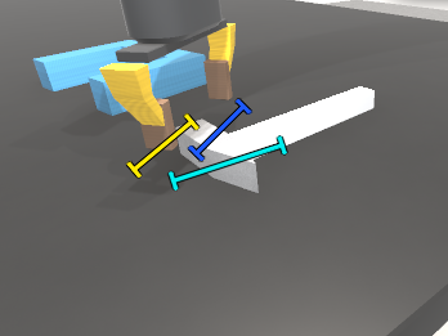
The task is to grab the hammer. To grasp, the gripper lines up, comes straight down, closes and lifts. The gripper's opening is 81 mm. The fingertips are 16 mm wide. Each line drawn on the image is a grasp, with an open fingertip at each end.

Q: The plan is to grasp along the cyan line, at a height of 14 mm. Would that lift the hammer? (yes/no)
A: yes
